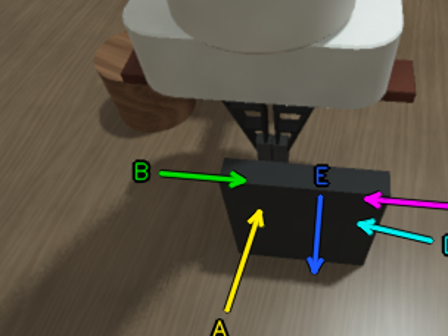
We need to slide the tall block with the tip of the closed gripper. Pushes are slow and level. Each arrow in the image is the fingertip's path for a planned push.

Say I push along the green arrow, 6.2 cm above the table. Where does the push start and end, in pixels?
From [161, 173] to [243, 180]

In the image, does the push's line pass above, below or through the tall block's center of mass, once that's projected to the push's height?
Through it

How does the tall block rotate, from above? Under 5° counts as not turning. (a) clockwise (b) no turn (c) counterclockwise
b
